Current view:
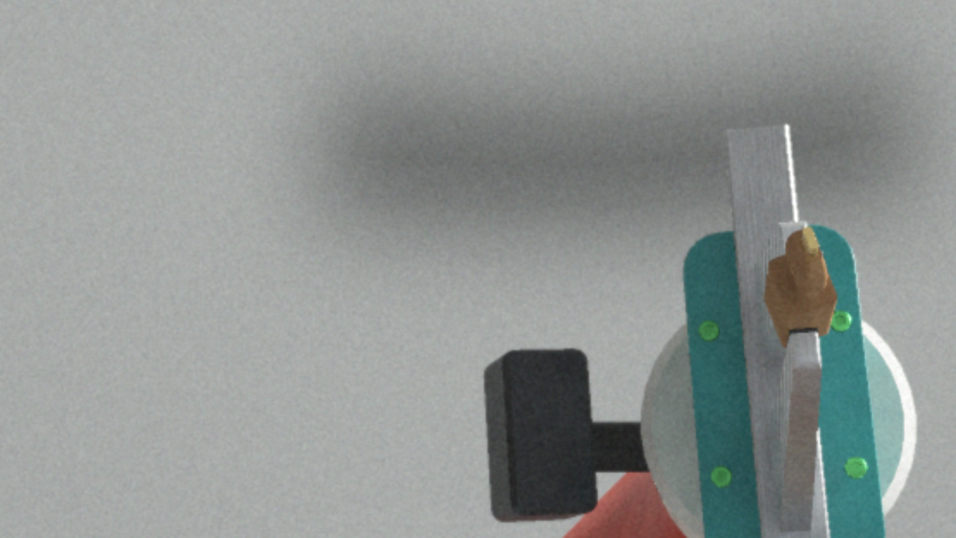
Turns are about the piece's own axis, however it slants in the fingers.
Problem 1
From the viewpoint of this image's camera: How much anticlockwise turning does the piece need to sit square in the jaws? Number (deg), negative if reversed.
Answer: -16

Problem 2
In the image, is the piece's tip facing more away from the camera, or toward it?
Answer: Toward
